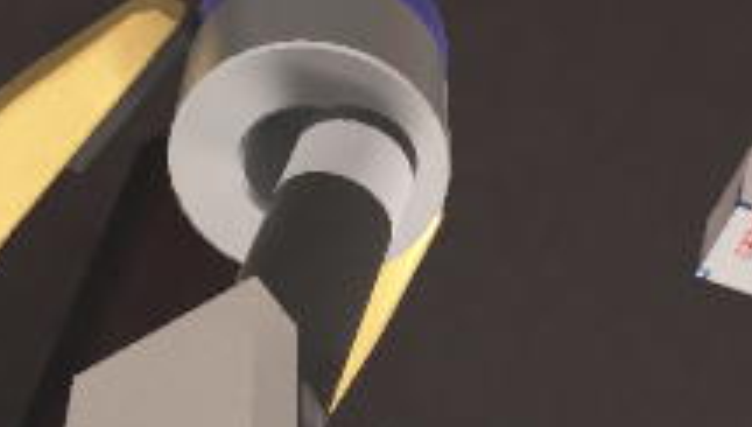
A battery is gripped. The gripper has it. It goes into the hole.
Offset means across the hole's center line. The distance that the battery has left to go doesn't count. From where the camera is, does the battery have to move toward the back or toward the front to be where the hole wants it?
back
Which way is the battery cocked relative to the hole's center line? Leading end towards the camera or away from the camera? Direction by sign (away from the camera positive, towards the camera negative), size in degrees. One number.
-10
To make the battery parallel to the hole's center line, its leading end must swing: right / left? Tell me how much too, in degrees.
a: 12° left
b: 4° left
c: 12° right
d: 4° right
a
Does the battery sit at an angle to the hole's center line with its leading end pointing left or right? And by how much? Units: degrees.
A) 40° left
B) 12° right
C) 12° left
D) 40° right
B
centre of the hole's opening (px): [306, 166]
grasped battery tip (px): [359, 149]
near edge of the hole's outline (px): [310, 110]
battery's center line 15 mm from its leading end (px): [313, 263]
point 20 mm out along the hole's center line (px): [294, 297]
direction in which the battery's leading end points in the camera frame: [0.37, -0.54, 0.76]
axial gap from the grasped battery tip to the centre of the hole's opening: 1.4 mm
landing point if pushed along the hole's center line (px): [360, 141]
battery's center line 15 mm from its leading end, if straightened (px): [355, 245]
